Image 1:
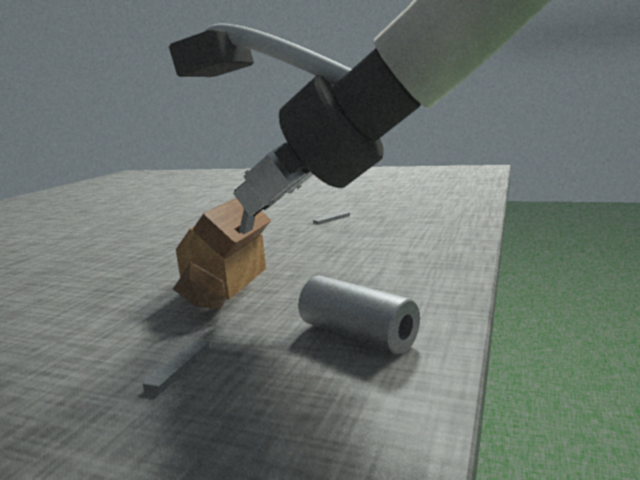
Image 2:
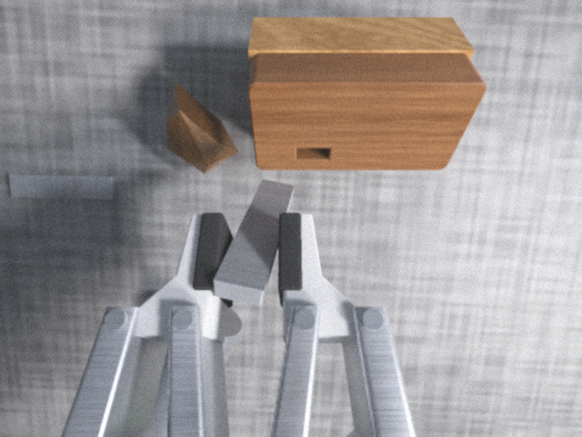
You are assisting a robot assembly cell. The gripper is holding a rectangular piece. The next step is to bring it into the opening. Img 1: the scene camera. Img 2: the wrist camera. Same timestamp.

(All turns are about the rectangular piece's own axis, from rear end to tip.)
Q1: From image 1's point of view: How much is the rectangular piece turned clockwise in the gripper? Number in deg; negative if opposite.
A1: +9
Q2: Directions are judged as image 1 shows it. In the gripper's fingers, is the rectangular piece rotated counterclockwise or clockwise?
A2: Clockwise
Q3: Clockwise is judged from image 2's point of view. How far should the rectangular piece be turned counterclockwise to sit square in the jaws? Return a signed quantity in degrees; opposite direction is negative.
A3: +9
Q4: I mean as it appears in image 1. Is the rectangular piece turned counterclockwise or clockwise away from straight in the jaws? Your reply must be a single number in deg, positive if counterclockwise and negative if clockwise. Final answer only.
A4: -9
